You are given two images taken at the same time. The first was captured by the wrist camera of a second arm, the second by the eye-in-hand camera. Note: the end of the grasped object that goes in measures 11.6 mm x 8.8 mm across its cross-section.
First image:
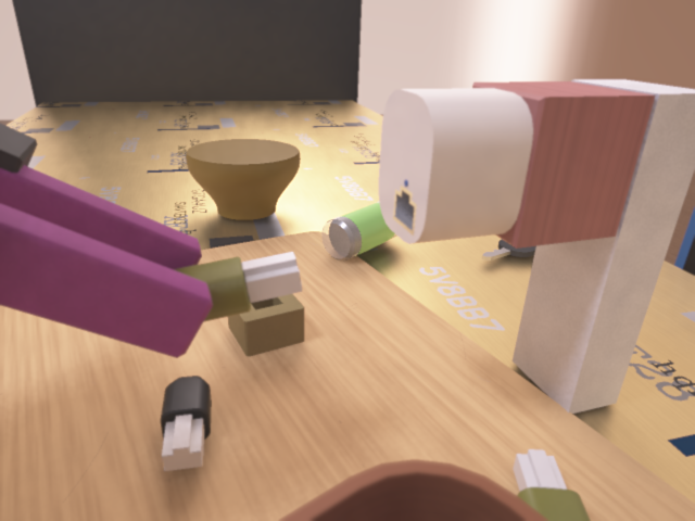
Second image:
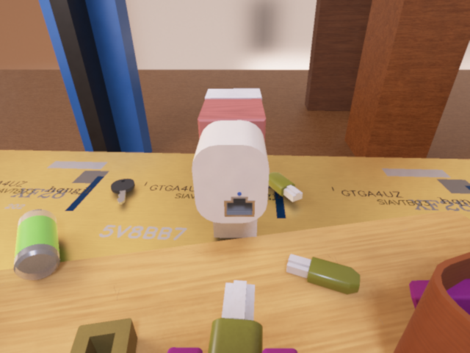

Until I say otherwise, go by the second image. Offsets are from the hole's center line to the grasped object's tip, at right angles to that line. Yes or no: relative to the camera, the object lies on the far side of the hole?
Yes
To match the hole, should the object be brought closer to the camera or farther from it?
Closer
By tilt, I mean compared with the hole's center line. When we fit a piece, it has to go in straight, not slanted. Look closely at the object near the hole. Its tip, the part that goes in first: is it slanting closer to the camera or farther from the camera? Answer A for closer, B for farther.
A
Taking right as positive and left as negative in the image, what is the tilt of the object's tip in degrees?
4°
